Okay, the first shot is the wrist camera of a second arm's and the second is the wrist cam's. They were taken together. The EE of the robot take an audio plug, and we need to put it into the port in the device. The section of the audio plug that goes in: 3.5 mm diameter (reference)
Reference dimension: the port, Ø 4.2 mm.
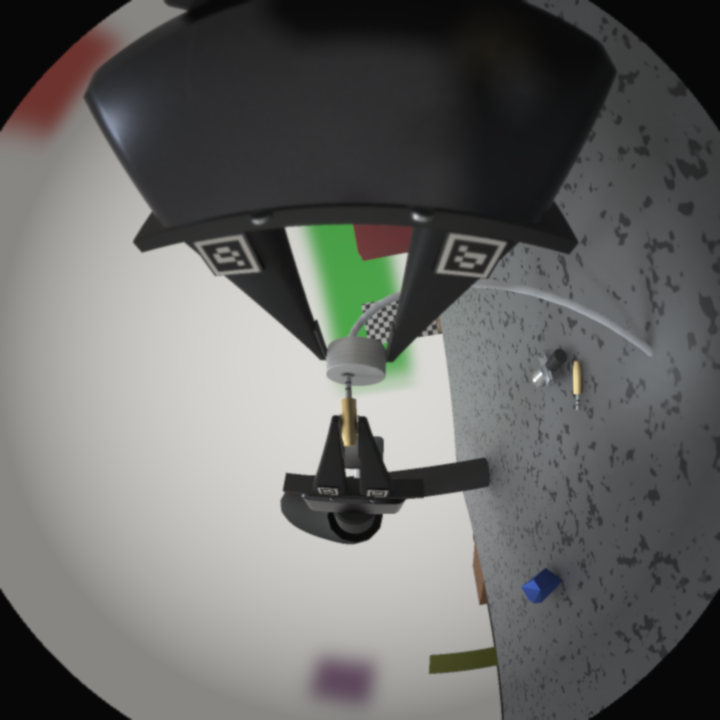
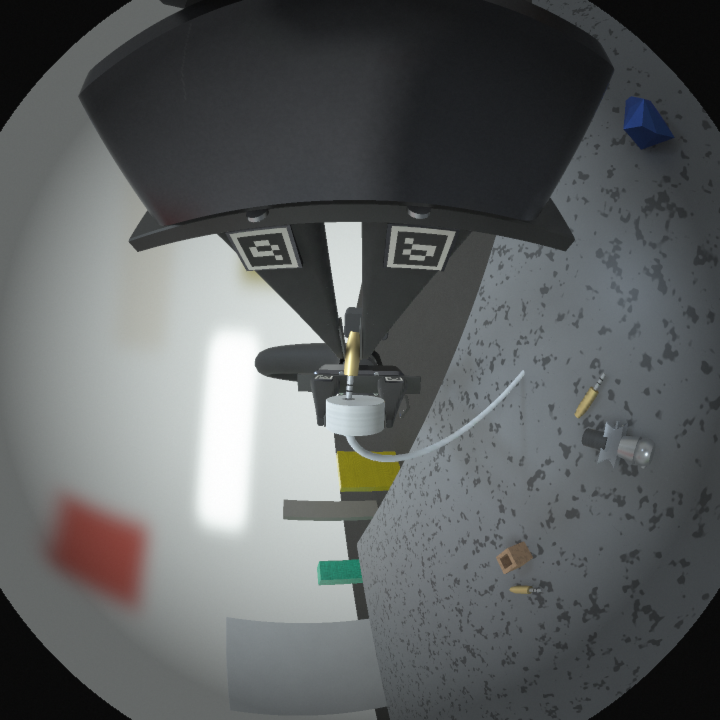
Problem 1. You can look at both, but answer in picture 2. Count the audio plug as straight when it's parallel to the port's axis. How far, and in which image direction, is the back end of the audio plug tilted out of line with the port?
4.3° to the right
